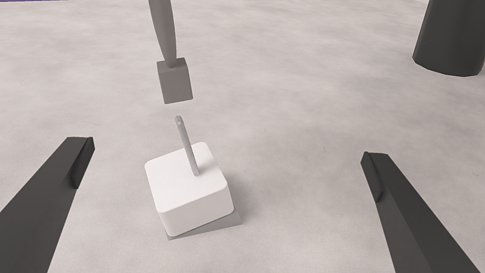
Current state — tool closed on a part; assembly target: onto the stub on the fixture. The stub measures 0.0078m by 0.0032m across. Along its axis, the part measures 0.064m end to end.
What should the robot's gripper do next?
Tilt the part's back end 6° to the left and 7° toward the viewer, pivoting on its leading end. Twist it 7° anticlockwise, as seen from its back end. Move the part 2.9 mm to the left. Then slide it straight on.
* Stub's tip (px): [178, 118]
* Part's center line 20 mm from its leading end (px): [169, 53]
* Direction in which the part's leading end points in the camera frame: [0.10, 0.87, 0.48]
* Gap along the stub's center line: 12.2 mm
